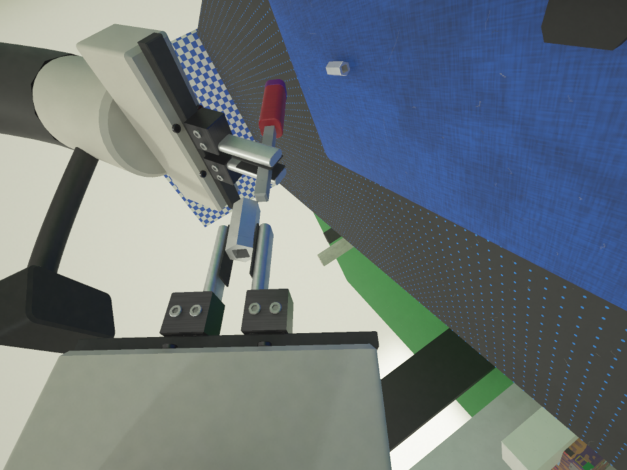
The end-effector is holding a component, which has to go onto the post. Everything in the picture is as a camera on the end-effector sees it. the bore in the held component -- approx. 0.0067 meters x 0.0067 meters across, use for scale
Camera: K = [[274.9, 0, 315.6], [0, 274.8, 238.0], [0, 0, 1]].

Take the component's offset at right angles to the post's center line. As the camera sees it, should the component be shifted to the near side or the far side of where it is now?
the near side

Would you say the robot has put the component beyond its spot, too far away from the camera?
Yes

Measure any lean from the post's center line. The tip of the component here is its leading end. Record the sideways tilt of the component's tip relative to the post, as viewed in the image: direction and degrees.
Left, 2°

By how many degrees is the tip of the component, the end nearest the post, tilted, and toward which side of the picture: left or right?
2° to the left

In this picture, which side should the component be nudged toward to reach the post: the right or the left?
It should be nudged toward the right.

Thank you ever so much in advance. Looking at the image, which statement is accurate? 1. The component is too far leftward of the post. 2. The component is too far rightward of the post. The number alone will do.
1

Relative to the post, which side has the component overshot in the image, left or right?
Left

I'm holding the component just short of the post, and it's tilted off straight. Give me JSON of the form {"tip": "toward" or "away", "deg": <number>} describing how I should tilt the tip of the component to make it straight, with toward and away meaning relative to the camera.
{"tip": "toward", "deg": 6}

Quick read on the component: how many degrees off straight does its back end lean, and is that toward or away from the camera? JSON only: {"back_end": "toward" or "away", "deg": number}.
{"back_end": "toward", "deg": 6}

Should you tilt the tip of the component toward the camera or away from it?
toward
